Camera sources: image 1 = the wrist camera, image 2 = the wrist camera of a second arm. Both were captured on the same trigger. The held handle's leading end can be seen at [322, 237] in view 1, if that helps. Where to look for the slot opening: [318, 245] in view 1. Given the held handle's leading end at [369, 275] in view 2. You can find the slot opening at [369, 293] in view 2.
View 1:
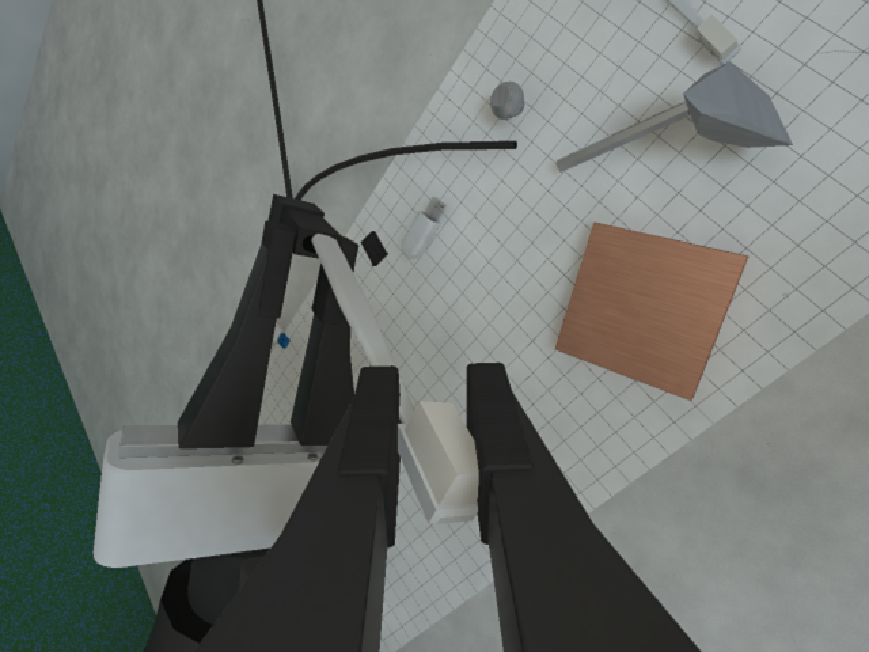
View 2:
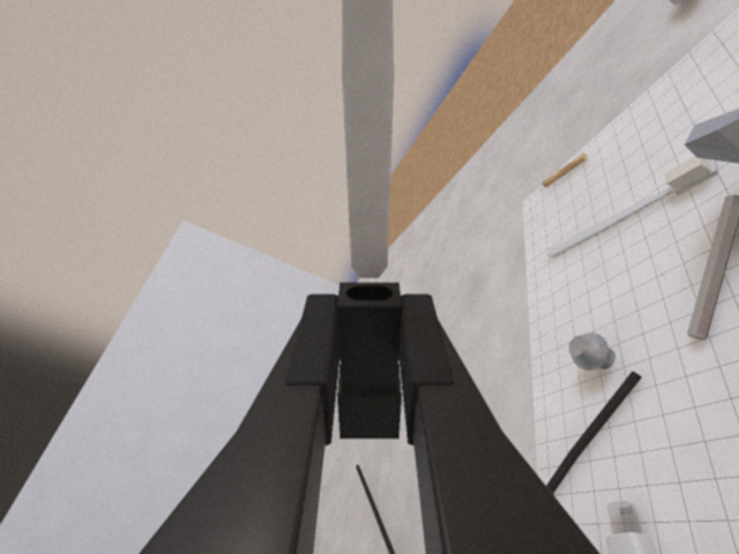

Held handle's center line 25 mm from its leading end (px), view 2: [368, 202]
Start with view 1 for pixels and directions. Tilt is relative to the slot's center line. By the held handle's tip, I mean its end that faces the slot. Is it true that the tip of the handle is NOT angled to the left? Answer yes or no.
yes
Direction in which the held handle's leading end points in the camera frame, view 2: [0.01, 0.73, 0.69]
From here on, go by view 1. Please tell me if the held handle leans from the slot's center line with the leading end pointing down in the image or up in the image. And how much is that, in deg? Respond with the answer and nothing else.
9 degrees up
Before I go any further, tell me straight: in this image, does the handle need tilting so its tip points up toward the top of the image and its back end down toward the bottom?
No
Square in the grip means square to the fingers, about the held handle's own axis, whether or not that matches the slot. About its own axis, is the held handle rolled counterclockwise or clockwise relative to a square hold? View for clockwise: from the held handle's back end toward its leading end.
Clockwise
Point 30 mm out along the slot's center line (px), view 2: [369, 194]
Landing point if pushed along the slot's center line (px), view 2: [369, 284]
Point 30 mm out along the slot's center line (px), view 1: [338, 268]
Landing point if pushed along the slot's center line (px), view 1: [320, 235]
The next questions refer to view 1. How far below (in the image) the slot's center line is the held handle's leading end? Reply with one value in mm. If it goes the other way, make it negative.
-4
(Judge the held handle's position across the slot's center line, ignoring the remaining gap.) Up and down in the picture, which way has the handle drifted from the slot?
Up
